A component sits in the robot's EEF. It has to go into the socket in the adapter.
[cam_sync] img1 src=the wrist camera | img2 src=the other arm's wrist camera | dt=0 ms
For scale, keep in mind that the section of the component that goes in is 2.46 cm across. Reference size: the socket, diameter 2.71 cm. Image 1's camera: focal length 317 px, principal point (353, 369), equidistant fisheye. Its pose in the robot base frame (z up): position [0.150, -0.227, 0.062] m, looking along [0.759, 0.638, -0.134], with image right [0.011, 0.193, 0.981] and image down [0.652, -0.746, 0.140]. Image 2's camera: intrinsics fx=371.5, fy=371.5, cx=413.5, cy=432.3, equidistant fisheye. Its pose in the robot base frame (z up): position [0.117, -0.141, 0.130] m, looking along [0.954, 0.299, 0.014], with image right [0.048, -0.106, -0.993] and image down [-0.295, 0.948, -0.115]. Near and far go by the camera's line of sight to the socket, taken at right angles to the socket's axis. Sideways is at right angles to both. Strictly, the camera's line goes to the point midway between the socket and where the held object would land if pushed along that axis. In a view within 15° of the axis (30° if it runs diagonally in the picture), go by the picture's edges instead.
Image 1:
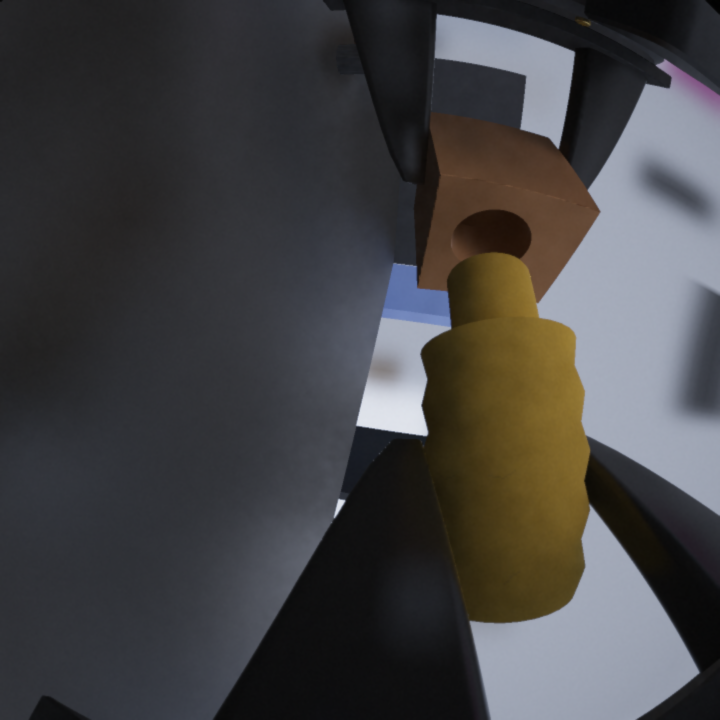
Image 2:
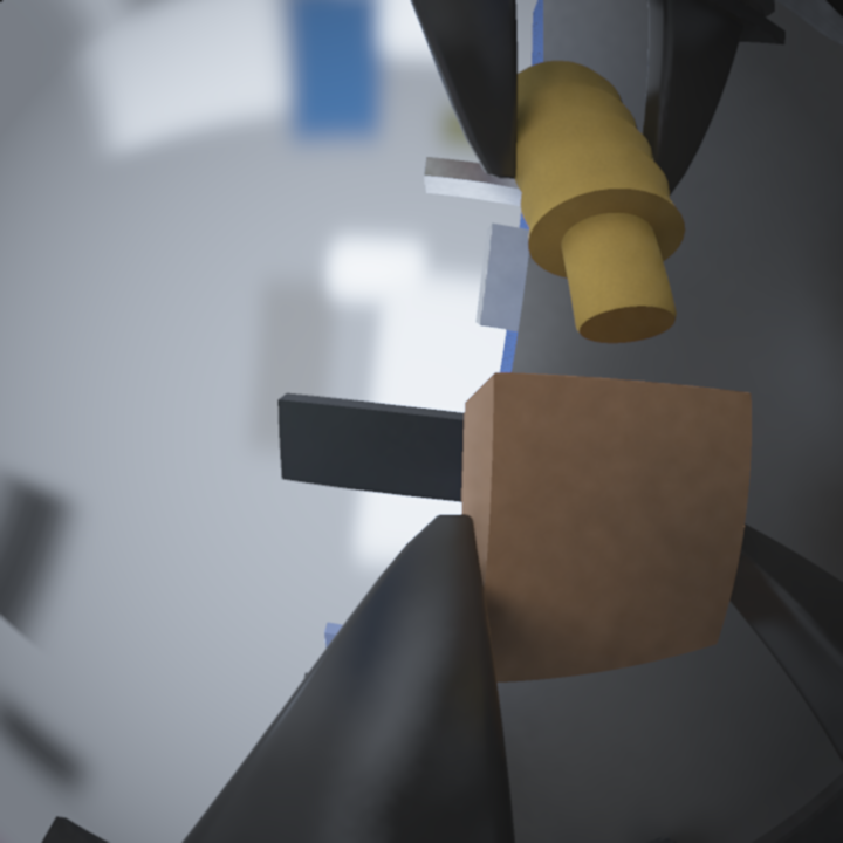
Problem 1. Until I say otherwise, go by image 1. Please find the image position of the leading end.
(487, 277)
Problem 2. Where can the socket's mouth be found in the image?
(491, 241)
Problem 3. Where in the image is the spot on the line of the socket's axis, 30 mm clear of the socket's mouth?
(508, 319)
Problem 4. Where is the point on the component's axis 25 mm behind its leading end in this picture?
(499, 359)
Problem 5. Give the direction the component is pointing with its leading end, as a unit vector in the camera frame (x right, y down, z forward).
[0.04, -0.95, 0.30]
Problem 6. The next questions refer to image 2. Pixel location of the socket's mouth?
(614, 395)
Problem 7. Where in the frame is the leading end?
(627, 326)
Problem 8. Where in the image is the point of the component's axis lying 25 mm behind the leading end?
(606, 236)
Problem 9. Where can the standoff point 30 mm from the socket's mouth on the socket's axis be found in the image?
(605, 269)
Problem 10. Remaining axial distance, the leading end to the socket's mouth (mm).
16 mm
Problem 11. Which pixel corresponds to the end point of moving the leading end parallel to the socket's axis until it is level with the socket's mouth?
(631, 396)
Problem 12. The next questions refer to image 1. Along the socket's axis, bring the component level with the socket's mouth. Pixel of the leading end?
(479, 239)
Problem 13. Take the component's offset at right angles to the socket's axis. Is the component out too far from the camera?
No
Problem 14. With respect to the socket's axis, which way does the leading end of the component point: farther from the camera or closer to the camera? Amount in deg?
7° closer
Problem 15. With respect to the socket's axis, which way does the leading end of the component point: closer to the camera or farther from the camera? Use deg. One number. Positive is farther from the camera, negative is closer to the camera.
-7
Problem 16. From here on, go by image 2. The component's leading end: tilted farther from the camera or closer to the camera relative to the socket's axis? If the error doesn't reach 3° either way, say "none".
Closer
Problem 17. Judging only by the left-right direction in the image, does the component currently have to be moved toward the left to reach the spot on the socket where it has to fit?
Yes
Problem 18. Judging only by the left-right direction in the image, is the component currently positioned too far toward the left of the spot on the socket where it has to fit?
No
